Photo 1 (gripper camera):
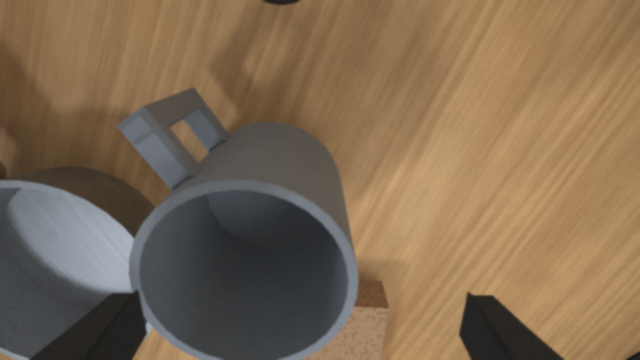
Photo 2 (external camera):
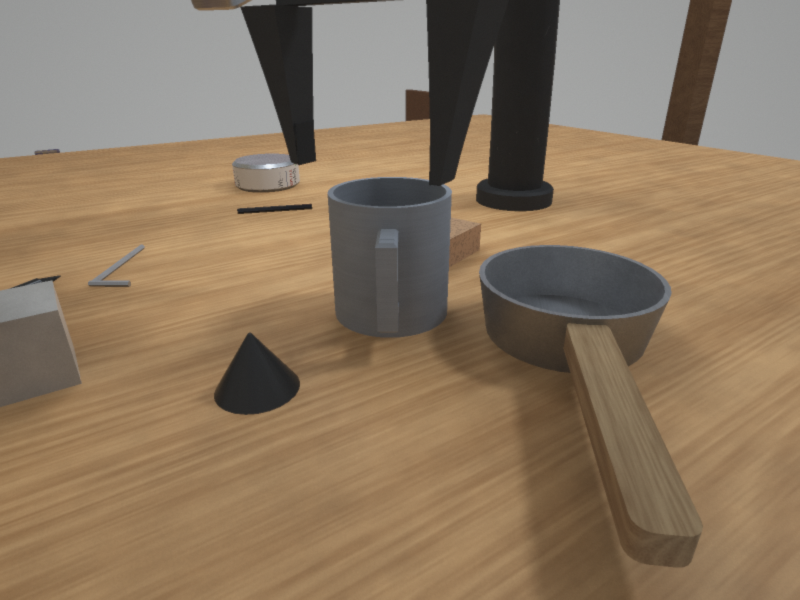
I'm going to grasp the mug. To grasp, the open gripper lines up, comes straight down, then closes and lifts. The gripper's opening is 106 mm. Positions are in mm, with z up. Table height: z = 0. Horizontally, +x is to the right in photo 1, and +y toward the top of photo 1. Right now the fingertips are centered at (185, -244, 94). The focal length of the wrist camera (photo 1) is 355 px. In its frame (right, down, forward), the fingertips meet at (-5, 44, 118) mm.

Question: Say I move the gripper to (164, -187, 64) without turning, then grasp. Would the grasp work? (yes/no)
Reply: yes

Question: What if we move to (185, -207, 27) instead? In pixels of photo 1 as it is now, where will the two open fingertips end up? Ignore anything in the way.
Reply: (194, 146) and (418, 149)

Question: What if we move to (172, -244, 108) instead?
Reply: (79, 346) and (440, 347)
